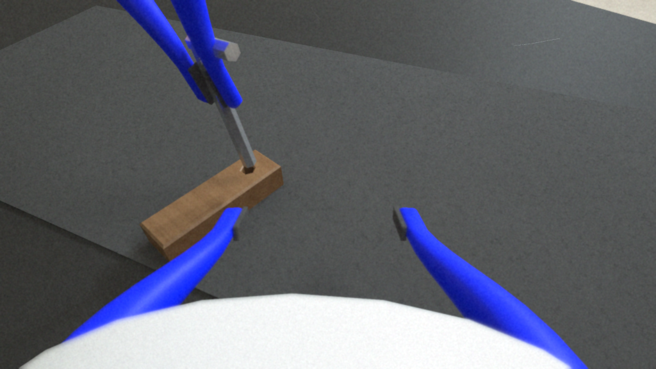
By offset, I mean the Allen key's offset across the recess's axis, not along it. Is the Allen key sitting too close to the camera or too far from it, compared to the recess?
Too close
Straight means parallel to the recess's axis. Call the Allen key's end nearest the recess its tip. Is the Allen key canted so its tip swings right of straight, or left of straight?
Right
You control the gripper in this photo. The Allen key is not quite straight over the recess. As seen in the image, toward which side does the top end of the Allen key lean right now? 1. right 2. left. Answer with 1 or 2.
2
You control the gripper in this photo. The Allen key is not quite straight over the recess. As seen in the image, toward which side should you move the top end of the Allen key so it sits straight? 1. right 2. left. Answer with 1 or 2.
1
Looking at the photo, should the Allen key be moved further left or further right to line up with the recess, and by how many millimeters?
Further left, 1.7 mm
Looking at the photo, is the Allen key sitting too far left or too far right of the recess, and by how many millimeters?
Too far right, 1.7 mm
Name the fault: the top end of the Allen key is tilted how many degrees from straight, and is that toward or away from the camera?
4 degrees away from the camera
